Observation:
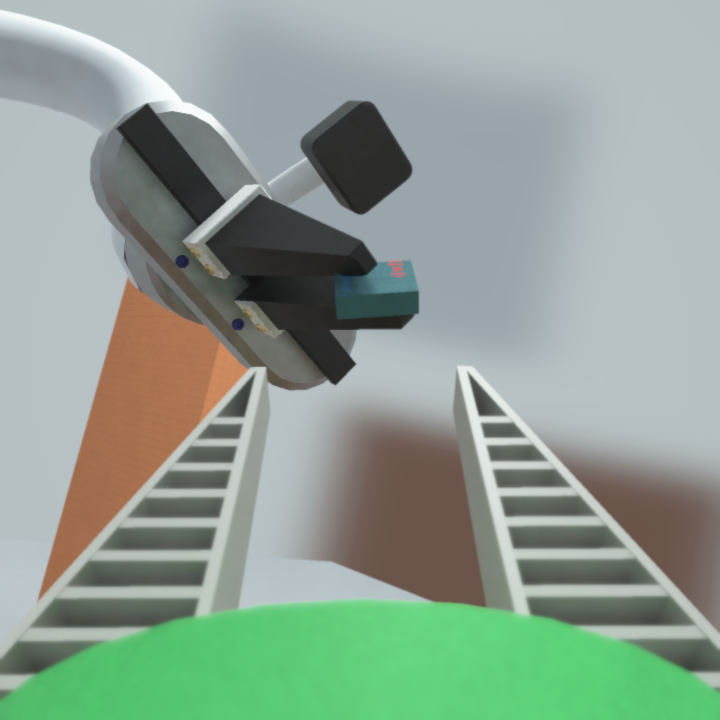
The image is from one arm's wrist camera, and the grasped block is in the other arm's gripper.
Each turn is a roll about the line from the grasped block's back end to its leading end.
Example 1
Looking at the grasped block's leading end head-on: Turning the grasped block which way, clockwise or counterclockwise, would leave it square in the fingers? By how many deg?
counterclockwise, 30°
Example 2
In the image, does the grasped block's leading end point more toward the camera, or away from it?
toward
